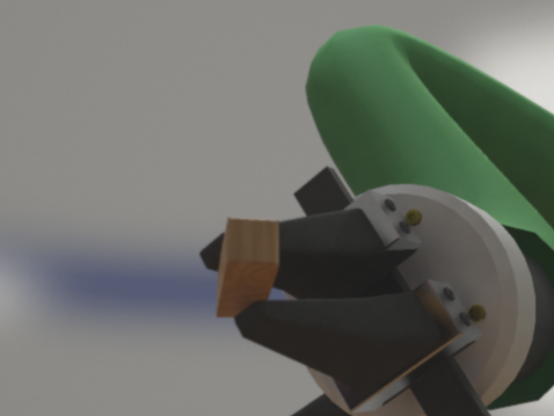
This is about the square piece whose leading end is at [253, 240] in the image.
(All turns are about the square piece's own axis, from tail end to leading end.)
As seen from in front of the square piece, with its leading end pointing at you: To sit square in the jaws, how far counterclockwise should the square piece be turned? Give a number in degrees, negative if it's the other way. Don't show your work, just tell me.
27

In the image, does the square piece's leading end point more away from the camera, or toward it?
Toward

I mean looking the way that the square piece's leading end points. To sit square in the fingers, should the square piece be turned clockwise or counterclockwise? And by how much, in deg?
27° clockwise
